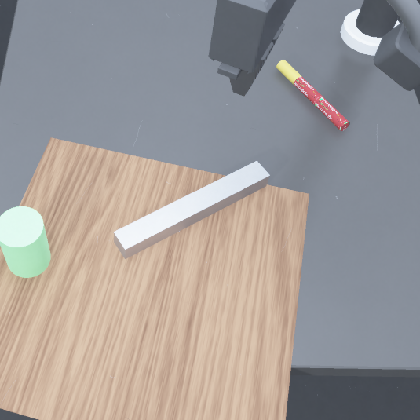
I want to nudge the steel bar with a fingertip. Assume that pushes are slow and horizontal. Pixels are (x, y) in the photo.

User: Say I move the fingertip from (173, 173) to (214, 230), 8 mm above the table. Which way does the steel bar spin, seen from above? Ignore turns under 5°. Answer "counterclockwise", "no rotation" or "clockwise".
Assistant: clockwise
